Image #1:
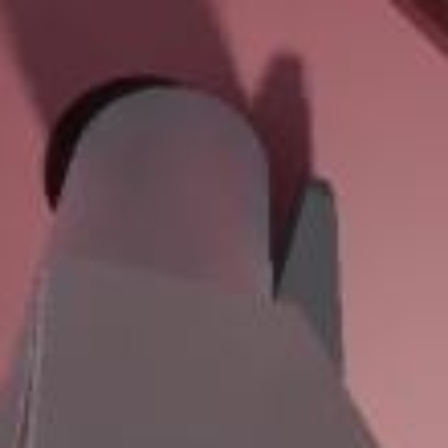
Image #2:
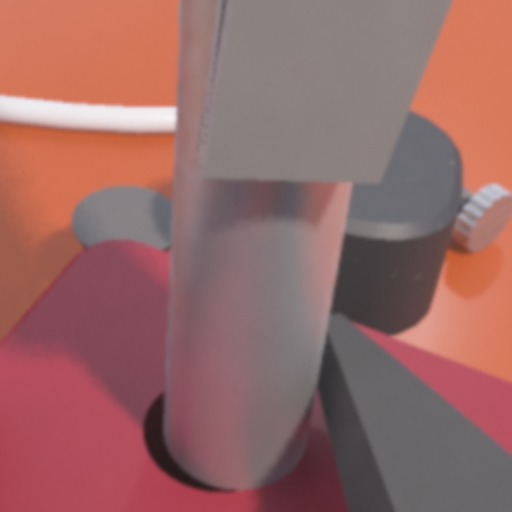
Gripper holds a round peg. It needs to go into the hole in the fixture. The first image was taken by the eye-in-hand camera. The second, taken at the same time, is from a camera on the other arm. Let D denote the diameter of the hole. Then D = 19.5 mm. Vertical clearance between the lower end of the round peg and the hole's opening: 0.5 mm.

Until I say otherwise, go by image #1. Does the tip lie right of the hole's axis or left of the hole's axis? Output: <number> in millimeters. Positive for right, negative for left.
2.5

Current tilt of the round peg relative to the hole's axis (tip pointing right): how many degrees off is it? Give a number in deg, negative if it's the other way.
1.6

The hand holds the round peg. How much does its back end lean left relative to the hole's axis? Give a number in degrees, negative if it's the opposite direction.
1.6
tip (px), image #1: (169,182)
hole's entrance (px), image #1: (143,173)
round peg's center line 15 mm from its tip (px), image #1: (160,240)
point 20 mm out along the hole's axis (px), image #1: (134,249)
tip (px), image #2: (235,429)
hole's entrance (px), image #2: (215,431)
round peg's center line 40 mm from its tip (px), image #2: (259,203)
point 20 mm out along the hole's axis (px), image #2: (228,327)
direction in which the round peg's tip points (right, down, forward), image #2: [-0.04, 0.74, 0.68]
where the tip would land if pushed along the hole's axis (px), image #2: (235,431)
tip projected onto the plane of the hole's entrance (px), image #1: (169,180)

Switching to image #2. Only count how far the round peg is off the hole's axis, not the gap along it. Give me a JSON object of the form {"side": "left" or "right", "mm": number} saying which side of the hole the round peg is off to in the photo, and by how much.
{"side": "right", "mm": 2.5}

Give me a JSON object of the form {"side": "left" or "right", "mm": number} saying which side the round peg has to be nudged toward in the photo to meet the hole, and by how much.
{"side": "left", "mm": 2.5}

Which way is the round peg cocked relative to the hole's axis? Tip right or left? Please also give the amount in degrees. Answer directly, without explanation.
right, 1.1 degrees

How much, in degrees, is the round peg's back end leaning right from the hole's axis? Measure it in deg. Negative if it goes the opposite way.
-1.1
